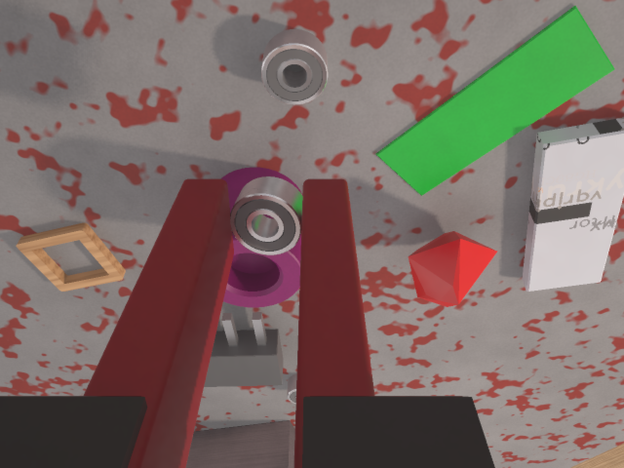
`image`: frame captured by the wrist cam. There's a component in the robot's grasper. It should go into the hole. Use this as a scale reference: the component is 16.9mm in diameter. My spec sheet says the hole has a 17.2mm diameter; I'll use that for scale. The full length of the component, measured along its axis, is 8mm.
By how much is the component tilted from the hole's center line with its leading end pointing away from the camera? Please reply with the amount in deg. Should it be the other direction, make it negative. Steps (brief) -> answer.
Leading end at (272, 207)
10 mm back along its center line: (263, 230)
If it were straight, that would be at (269, 236)
The difference has a component of 5.1 px closer to the camera
At about 3.1 px/mm, that's 5.1 / 3.1 = 1.6 mm
Its rear end leans asin(1.6 / 10) = 9° that way, so its leading end points farther from the camera
Final answer: 9
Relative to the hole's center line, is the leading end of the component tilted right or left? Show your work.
Leading end at (272, 207)
10 mm back along its center line: (263, 230)
If it were straight, that would be at (269, 236)
The difference has a component of 7.1 px left
At about 4.4 px/mm, that's 7.1 / 4.4 = 1.6 mm
Its rear end leans asin(1.6 / 10) = 9° that way, so its leading end points right
Final answer: right
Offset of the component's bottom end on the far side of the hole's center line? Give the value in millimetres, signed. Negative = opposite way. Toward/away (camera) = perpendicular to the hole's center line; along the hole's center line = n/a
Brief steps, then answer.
Leading end at (272, 207), hole at (249, 276)
Gap along the axis ≈ 4.3 mm
Pushed straight in, it lands at (273, 195)
Its miss has a component of 81.4 px closer to the camera
Scale that way ≈ 2.59 px/mm
Offset = 81.4 / 2.59 = 31.4 mm
Final answer: -31.4
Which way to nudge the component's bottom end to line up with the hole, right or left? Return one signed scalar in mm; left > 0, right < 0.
4.1
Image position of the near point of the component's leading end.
(276, 177)
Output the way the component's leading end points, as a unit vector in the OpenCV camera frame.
[0.14, -0.56, 0.82]
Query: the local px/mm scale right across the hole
3.5
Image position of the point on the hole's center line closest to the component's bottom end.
(248, 287)
